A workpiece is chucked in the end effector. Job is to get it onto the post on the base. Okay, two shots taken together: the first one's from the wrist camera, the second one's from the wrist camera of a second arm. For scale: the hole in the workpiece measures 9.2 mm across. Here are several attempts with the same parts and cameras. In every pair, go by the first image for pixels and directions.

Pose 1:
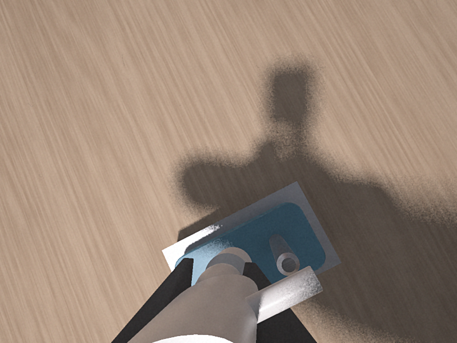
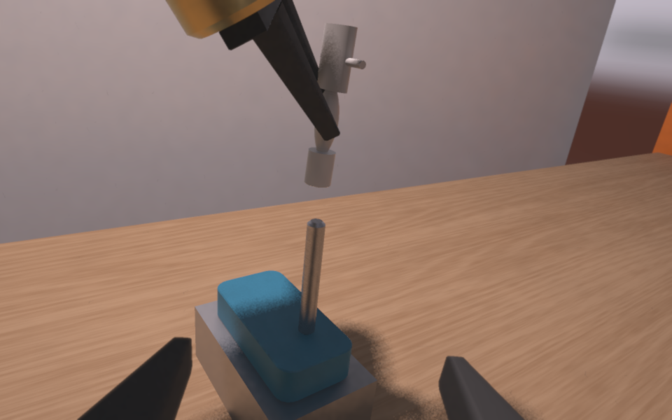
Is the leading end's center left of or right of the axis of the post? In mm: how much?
Left, 19.7 mm
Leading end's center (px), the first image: [233, 267]
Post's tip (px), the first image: [288, 265]
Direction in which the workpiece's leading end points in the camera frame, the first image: [0.12, 0.16, 0.98]

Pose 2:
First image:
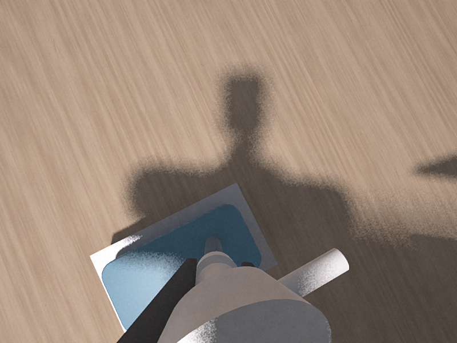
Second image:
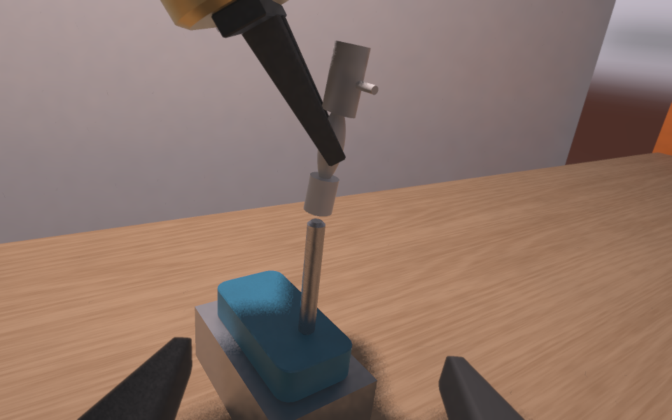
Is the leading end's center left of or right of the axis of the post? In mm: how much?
0.0 mm
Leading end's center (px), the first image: [215, 271]
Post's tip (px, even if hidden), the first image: [215, 268]
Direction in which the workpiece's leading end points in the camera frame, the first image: [-0.06, 0.22, 0.97]

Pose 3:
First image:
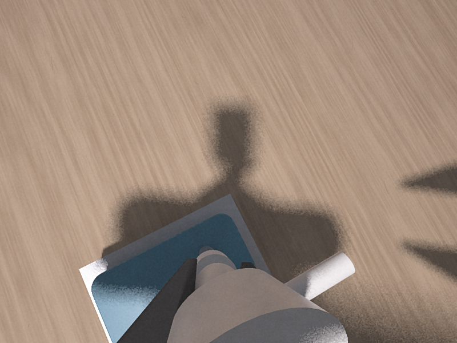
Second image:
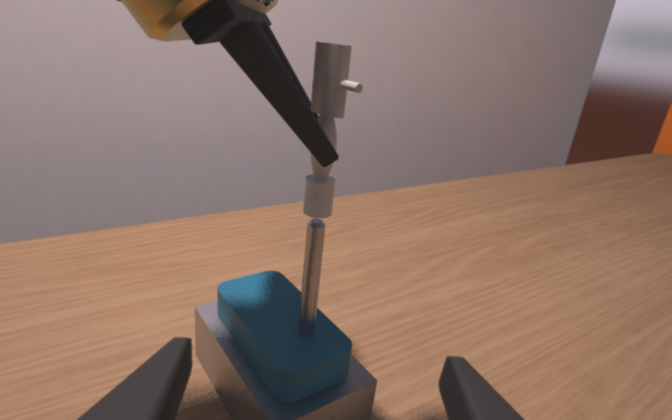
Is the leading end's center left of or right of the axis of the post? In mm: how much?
0.0 mm
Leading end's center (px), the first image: [212, 270]
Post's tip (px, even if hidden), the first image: [211, 268]
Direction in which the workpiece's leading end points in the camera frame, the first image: [-0.10, 0.20, 0.97]

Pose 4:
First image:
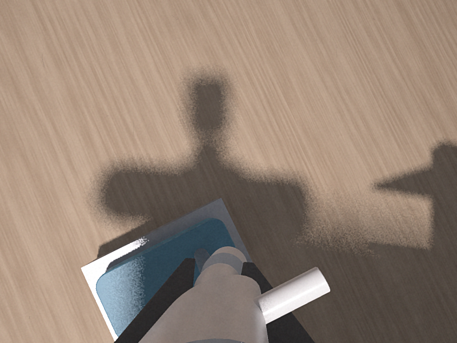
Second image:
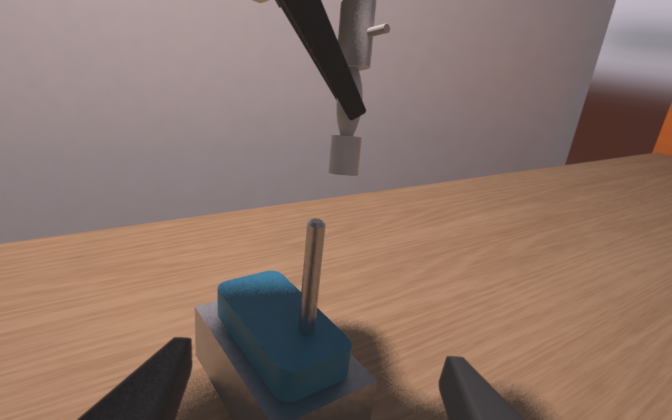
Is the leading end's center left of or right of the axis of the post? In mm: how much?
Right, 2.1 mm
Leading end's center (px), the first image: [228, 266]
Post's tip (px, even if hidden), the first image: [213, 278]
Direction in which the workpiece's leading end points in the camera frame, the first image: [0.07, 0.15, 0.99]
